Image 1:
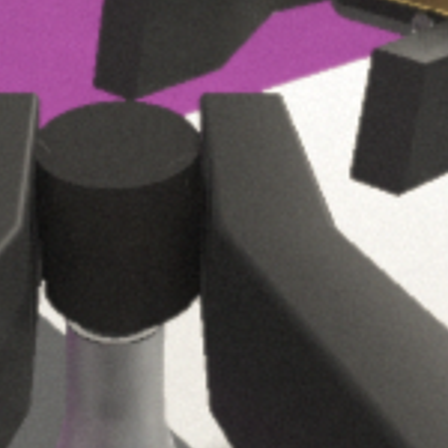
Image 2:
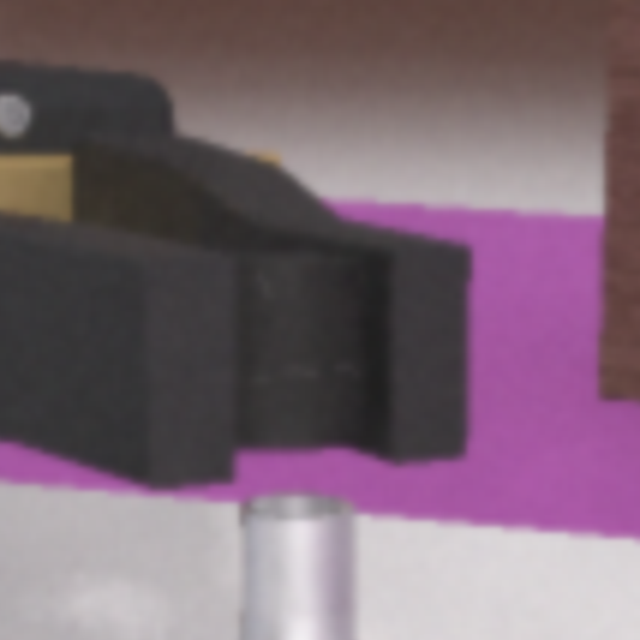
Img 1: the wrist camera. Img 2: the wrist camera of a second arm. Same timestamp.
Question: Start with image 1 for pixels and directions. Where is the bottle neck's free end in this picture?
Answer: (115, 314)
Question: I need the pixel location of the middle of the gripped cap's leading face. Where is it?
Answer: (122, 284)
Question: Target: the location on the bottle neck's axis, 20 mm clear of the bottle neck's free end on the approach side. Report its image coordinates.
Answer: (114, 136)
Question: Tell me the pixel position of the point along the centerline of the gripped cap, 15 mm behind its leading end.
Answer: (117, 152)
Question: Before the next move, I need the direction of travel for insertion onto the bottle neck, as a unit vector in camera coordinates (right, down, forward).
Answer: [0.00, 0.91, 0.41]
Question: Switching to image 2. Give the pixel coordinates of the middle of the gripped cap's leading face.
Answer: (275, 441)
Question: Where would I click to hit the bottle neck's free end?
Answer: (298, 505)
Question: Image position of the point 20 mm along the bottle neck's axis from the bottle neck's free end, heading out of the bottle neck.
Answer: (298, 278)
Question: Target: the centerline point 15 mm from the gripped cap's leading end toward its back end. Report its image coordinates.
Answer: (274, 270)
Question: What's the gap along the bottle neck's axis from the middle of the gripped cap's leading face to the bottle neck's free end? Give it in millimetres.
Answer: 5 mm
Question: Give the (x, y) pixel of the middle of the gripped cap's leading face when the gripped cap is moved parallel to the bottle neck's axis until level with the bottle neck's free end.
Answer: (276, 500)
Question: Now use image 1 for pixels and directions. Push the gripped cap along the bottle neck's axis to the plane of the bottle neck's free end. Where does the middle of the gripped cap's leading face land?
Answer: (122, 329)
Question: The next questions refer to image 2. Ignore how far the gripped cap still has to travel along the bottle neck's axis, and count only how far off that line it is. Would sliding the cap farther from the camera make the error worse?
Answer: Yes
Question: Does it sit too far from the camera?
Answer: Yes.
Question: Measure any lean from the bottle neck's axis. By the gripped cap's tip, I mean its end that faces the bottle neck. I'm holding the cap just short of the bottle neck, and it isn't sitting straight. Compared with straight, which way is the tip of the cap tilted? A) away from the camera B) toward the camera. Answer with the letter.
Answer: B
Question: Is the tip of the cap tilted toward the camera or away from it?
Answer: toward
